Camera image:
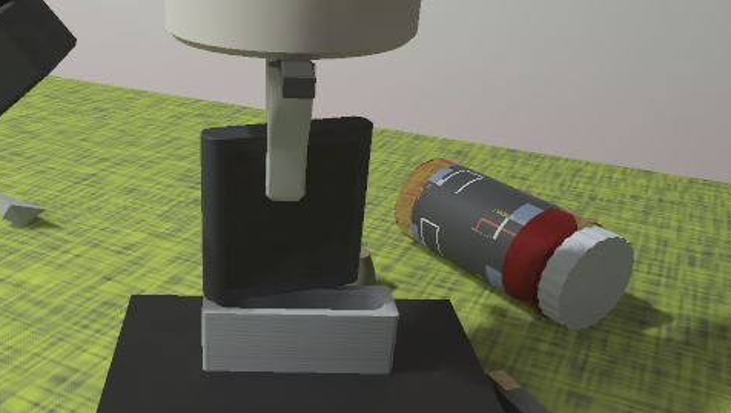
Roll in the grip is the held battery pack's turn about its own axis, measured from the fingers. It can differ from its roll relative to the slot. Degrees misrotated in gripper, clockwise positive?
-17°
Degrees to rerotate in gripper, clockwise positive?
+17°
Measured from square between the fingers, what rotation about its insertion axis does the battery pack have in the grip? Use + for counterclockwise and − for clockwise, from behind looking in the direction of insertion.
17°
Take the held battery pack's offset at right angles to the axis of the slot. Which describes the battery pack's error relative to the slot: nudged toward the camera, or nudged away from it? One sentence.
It's nudged away from the camera.
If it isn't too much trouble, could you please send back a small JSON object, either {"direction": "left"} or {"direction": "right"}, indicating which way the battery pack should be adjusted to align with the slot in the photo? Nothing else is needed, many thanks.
{"direction": "right"}
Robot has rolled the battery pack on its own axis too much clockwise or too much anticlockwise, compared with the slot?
anticlockwise
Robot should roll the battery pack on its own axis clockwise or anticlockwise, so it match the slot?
clockwise
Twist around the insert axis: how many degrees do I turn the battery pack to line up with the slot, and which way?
17°, clockwise
